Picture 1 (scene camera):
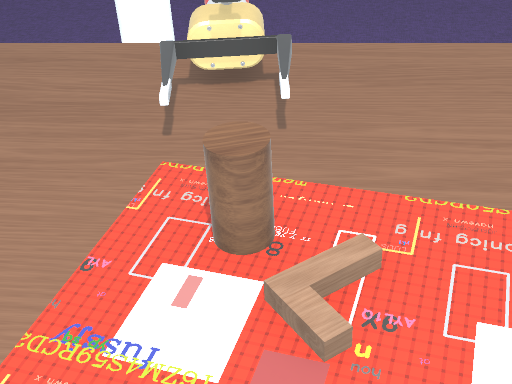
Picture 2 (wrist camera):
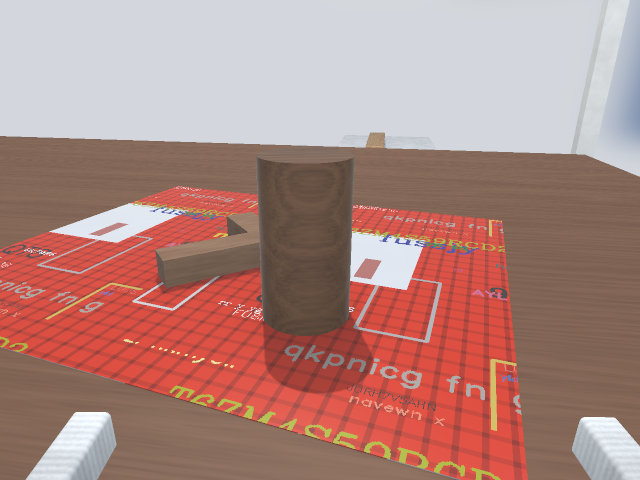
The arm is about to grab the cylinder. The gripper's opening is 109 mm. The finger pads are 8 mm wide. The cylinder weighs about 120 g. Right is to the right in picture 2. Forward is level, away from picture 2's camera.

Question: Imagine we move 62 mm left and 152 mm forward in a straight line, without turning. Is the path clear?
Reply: No.
